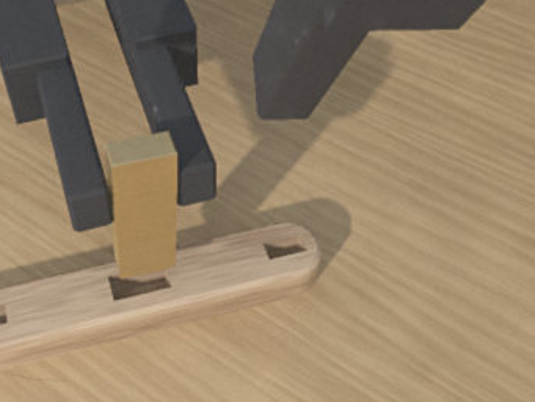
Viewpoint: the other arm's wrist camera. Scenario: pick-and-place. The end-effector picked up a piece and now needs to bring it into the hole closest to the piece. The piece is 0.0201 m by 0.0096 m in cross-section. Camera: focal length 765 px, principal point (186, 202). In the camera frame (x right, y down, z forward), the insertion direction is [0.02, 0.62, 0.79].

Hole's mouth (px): (139, 281)
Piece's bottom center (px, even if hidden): (145, 262)
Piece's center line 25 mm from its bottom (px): (143, 221)
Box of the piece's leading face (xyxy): [116, 247, 173, 278]
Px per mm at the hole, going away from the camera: 2.3
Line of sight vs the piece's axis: 34 degrees
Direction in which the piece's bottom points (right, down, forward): [-0.02, 0.62, 0.79]
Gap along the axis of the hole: 11.8 mm
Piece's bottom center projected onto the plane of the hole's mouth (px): (147, 280)

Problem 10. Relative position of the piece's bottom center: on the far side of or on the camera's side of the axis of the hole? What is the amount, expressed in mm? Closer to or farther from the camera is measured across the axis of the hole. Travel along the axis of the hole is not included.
0.1 mm to the far side

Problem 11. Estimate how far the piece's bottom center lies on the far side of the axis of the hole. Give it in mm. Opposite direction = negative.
0.1

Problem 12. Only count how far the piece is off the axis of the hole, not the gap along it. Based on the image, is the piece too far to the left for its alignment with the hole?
No

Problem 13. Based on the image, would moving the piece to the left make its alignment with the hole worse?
No

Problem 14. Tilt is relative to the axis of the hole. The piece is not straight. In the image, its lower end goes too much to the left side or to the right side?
left

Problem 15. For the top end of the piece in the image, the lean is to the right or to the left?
right

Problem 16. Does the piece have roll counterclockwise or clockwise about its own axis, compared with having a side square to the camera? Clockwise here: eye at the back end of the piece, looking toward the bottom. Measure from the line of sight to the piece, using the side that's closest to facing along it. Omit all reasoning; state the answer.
Counterclockwise
